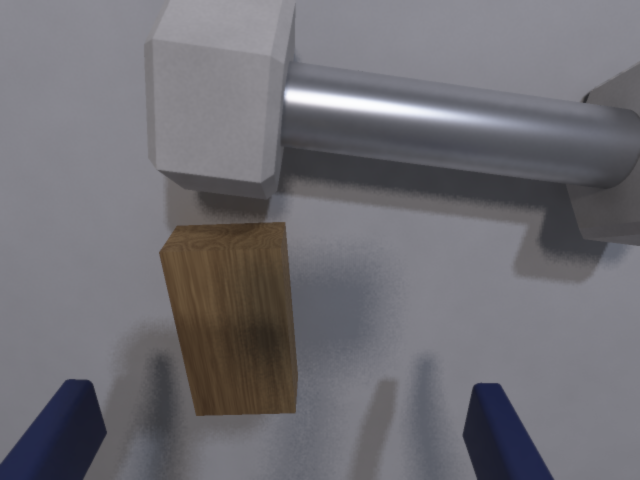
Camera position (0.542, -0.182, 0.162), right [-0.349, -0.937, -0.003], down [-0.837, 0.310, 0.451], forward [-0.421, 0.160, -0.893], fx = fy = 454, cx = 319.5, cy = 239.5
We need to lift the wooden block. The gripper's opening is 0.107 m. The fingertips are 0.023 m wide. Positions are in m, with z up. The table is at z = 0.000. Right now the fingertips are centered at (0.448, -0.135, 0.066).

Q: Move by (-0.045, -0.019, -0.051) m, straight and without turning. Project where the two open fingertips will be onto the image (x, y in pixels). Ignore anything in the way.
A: (248, 376) and (499, 378)

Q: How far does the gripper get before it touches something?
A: About 0.061 m
